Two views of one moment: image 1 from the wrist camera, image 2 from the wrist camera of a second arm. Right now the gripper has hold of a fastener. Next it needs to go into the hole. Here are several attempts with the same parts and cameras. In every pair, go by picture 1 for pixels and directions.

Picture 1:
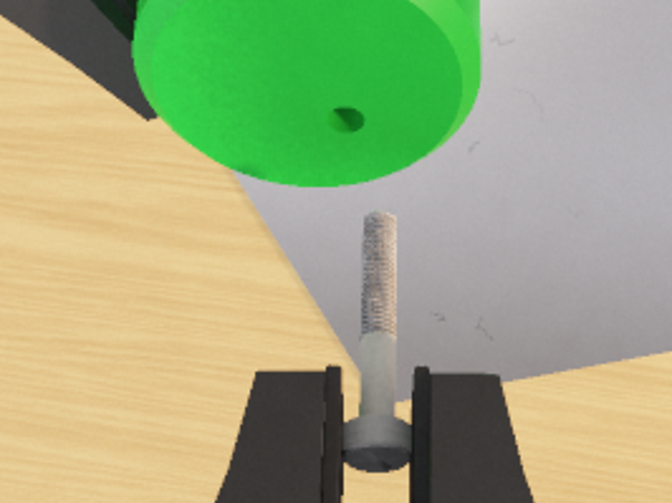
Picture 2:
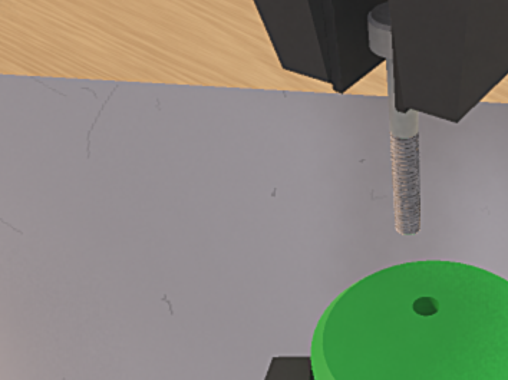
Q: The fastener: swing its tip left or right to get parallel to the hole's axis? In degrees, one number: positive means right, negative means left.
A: 0

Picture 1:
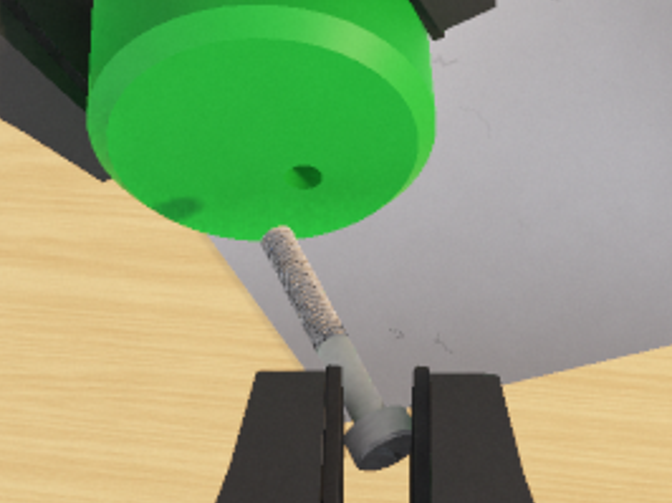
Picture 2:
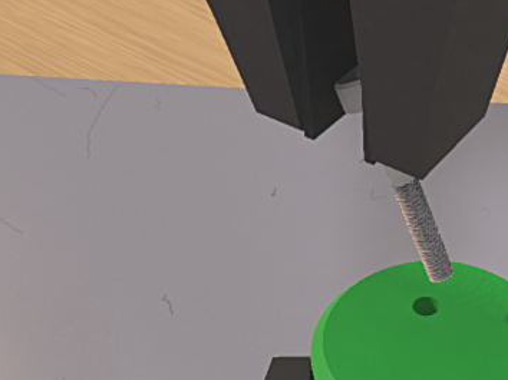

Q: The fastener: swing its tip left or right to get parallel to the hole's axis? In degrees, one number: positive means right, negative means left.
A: 22
